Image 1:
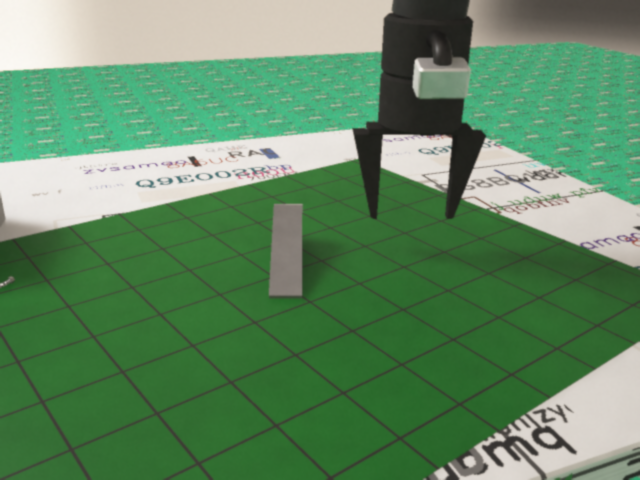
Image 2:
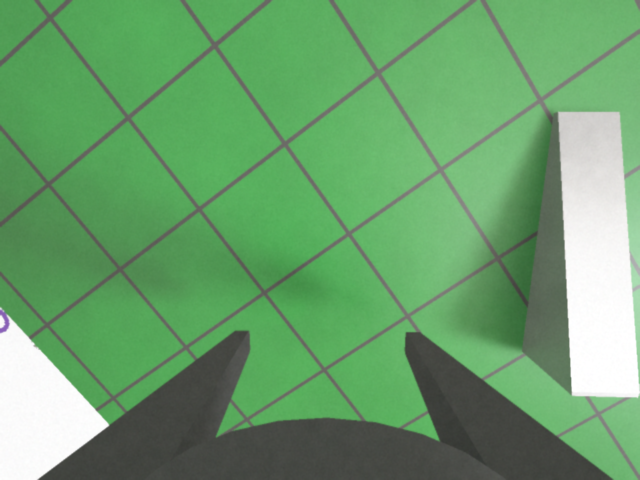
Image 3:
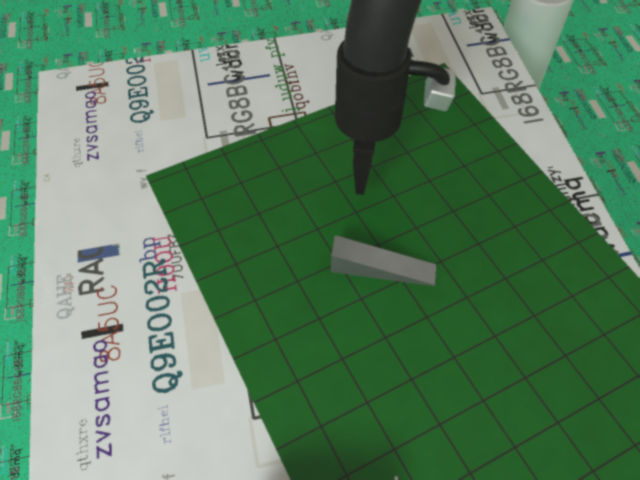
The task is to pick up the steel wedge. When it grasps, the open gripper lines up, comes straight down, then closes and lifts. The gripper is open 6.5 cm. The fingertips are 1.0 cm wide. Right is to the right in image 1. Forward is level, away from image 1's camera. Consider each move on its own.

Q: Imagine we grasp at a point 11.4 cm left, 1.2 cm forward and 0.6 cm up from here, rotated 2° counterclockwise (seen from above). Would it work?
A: No

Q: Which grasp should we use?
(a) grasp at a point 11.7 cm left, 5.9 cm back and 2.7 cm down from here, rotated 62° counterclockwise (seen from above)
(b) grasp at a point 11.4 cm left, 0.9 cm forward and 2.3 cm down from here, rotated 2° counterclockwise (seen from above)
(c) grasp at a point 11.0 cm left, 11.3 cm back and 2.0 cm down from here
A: (b)

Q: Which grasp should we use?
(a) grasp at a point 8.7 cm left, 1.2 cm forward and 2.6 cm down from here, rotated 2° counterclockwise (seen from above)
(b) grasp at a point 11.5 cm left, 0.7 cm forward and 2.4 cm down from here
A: (b)

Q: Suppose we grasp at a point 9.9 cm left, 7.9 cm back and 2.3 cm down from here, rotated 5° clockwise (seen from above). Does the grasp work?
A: No.

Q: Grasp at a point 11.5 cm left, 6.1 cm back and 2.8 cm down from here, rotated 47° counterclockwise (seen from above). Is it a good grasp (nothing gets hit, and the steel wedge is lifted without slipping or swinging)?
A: No
